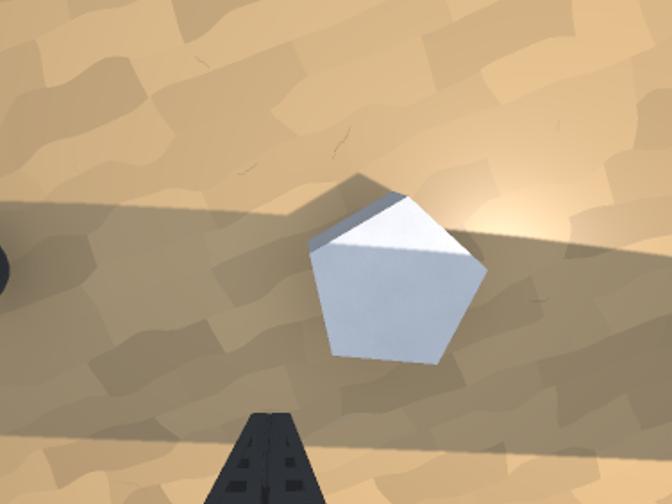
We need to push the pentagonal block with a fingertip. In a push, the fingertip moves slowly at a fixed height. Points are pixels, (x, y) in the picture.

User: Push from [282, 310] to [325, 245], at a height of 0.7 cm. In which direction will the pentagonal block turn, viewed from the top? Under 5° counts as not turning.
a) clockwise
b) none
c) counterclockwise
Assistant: a
